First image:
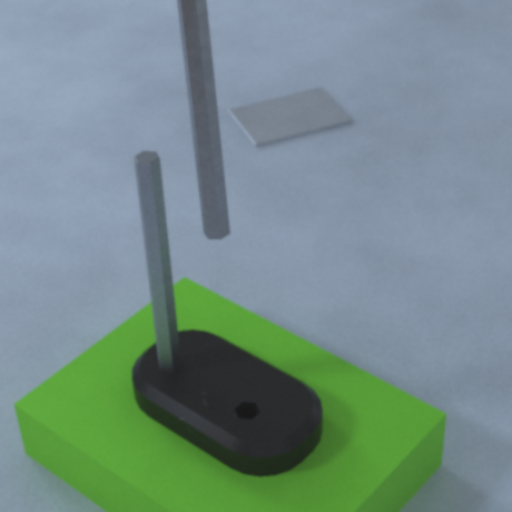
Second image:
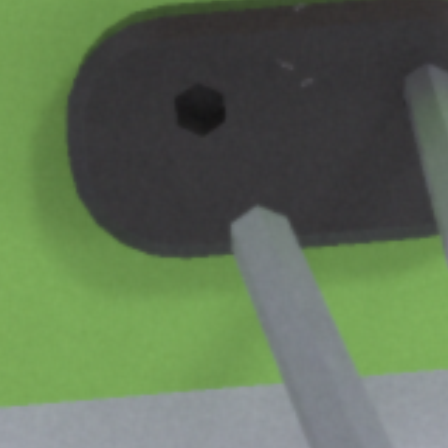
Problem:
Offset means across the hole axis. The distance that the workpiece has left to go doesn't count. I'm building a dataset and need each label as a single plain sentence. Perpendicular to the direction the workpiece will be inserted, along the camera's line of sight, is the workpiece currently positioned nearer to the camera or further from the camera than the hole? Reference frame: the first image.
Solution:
It is positioned further from the camera.
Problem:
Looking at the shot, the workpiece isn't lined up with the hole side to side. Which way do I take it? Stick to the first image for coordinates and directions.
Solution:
Right
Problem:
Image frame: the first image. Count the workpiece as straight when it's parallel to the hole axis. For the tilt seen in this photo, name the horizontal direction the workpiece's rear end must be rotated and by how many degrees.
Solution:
Right, 2°
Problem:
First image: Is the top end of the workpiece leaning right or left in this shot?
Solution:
Left.
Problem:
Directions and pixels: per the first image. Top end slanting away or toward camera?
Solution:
away
